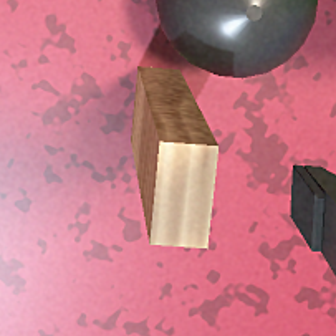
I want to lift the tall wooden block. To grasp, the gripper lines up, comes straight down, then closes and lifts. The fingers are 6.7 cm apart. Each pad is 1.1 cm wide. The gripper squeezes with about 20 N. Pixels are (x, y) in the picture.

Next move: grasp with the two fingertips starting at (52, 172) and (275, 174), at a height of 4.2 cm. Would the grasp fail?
No.
